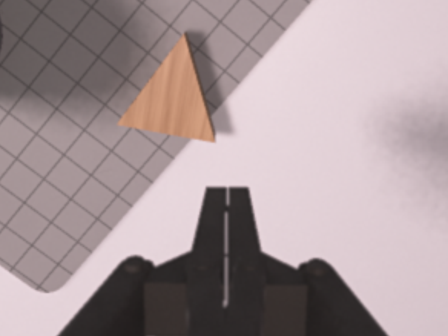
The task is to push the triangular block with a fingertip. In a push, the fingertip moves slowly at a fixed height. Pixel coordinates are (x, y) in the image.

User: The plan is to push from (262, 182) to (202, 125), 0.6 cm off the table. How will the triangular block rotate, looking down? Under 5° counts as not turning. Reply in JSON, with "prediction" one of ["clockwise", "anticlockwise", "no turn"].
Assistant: {"prediction": "no turn"}
